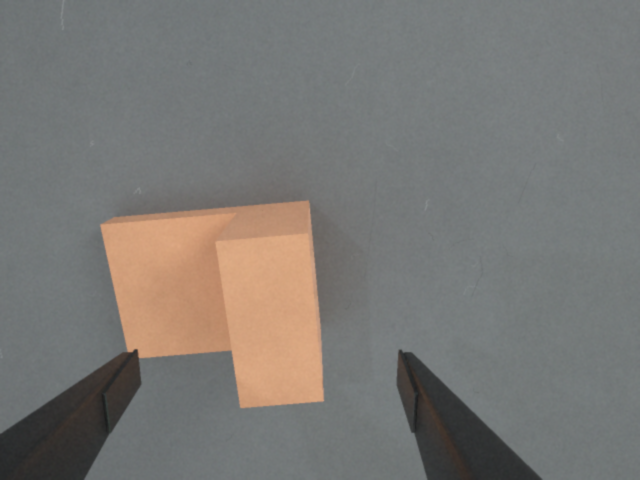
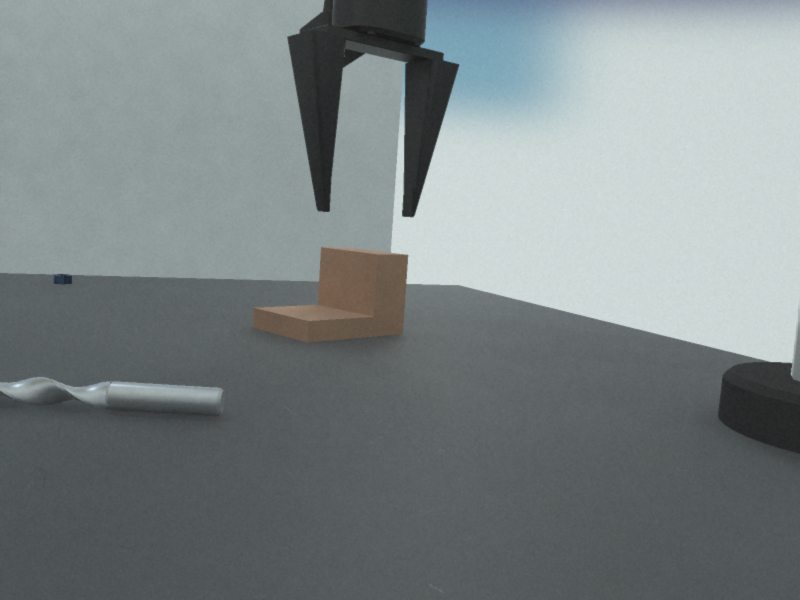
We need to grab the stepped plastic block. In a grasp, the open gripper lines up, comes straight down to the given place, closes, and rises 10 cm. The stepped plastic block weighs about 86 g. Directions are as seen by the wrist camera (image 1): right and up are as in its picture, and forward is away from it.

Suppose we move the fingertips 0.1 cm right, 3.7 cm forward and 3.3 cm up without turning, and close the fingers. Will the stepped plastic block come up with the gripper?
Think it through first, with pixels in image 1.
Open fingertips: (187, 233) and (380, 234)
Their height above the table: 2.7 cm
Way in: clear.
The fingers overlap it by 2.2 cm from their tips.
Width at the pads: 2.5 cm
Once gripped, the pads press on it head-on.
Weight: about 86 g
Center of mass: (246, 290), 2.5 cm horizontally from the middle of where it's gripped
The pads can hold that.
Answer: Yes.

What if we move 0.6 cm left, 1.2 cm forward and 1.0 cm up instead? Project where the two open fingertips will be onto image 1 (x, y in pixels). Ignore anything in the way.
(135, 316) and (368, 316)

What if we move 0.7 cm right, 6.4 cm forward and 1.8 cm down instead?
(223, 368) and (386, 368)
